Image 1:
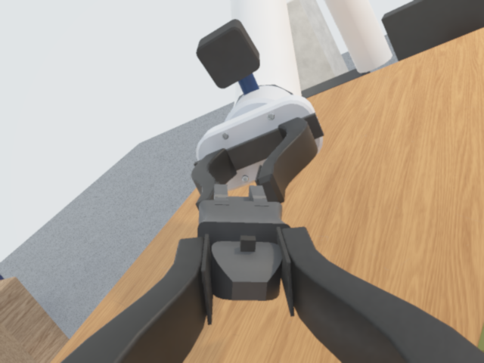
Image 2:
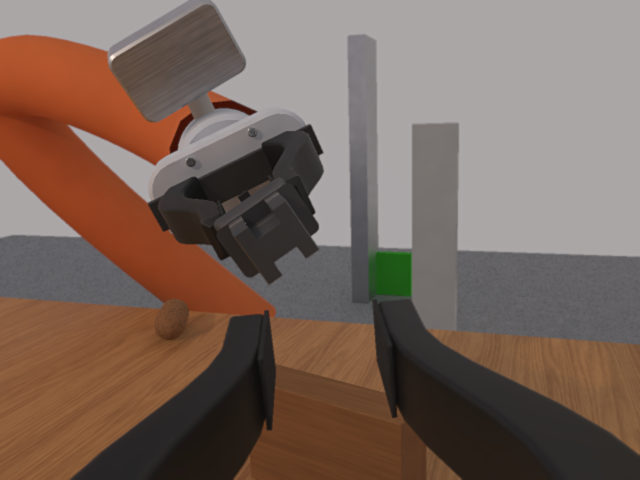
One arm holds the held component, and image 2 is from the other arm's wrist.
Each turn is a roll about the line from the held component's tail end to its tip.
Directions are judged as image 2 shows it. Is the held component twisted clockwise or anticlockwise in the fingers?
anticlockwise
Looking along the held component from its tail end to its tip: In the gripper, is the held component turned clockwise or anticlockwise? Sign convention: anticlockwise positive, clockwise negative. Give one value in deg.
-8
